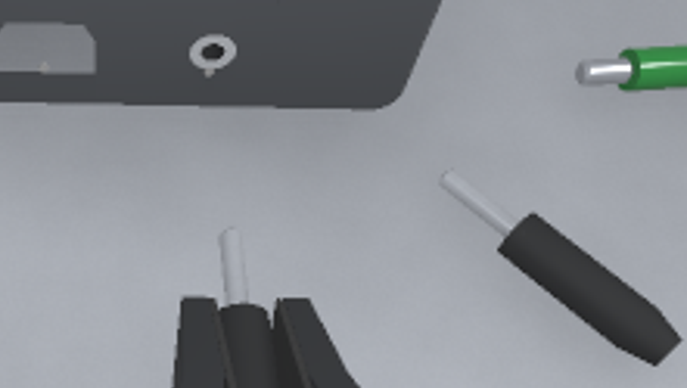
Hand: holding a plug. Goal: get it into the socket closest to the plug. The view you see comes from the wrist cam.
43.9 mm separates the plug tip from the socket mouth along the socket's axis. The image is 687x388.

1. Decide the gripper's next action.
Shift the plug 1 mm to the right and 1 mm toward the viewer. Then slide it straight in.
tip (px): (229, 233)
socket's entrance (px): (212, 52)
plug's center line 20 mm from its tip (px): (240, 329)
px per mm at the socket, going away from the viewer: 3.6
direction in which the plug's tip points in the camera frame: [-0.02, -0.85, 0.53]
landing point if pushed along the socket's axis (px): (210, 55)
